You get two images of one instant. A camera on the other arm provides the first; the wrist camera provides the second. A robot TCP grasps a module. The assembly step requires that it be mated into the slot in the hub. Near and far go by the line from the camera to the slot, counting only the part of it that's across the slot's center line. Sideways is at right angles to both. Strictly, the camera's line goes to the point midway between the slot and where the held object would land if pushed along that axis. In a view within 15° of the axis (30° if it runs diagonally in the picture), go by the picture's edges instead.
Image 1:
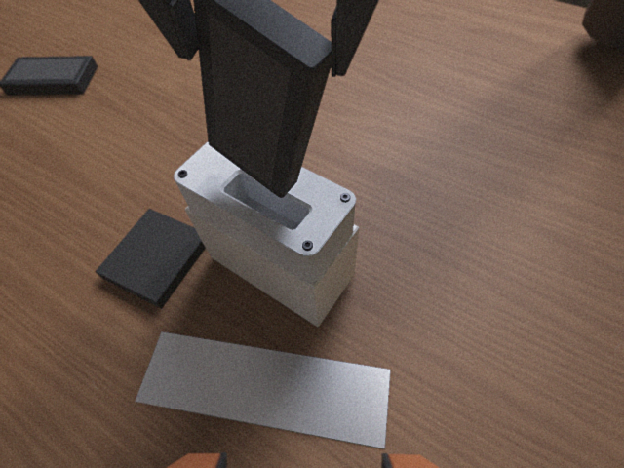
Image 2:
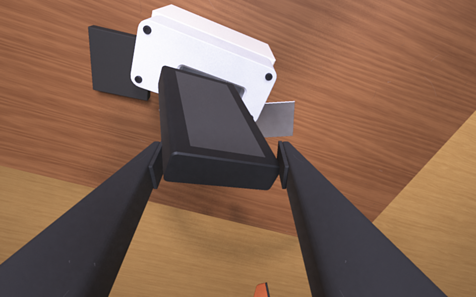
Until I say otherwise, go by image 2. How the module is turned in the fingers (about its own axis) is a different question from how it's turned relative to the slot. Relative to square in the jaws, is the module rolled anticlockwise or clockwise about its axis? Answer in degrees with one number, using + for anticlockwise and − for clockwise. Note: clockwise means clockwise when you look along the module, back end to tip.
-22
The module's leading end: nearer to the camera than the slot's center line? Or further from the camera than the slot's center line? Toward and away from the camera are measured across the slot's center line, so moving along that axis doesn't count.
nearer
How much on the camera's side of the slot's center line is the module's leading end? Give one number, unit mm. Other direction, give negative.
5.0
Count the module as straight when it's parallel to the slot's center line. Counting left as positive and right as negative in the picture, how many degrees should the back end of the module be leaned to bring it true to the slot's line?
16°
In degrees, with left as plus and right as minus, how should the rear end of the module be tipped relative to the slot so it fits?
+16°
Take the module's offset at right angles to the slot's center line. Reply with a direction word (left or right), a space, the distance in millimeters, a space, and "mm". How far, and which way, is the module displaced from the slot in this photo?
left 8.1 mm
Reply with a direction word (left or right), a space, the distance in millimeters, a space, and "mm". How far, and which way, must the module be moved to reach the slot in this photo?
right 8.1 mm
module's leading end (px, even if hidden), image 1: (252, 162)
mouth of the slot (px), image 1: (265, 198)
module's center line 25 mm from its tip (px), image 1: (255, 129)
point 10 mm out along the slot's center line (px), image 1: (261, 185)
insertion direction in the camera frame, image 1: [0.05, 0.53, 0.85]
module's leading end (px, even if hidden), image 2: (197, 85)
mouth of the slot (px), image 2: (210, 88)
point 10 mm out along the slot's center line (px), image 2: (208, 93)
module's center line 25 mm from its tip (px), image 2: (204, 105)
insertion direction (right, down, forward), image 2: [0.00, -0.54, 0.84]
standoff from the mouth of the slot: 16.4 mm
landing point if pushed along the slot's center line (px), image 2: (200, 76)
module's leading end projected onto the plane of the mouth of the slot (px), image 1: (258, 184)
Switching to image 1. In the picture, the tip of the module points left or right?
left
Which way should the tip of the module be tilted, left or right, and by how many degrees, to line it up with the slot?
Right, 10 degrees
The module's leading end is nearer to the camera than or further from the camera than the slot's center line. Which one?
further
